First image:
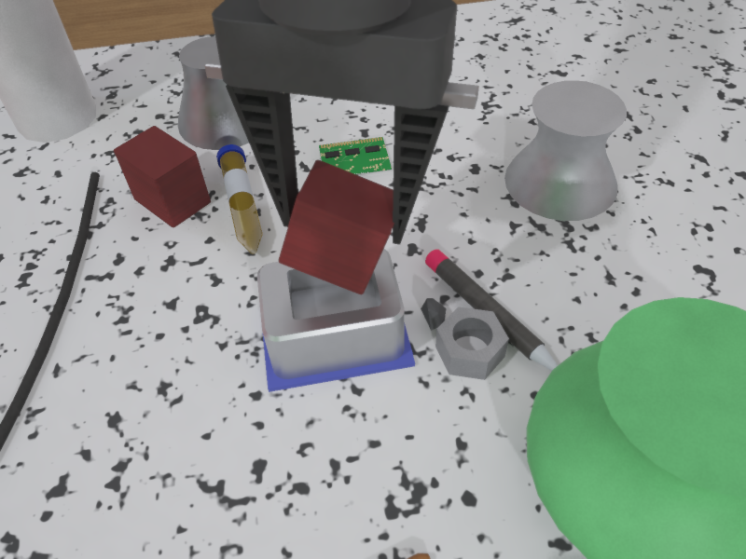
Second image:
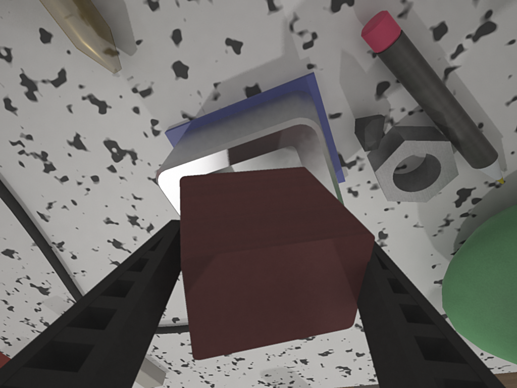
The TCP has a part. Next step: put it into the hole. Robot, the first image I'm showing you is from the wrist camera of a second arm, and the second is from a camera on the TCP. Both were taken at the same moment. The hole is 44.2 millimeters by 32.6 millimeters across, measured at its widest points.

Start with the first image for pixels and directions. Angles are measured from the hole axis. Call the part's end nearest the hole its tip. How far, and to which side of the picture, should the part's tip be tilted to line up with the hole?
19° to the right
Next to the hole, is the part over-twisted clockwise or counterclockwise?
clockwise
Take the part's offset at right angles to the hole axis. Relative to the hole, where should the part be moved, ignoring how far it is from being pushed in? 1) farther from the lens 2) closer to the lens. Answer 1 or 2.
2
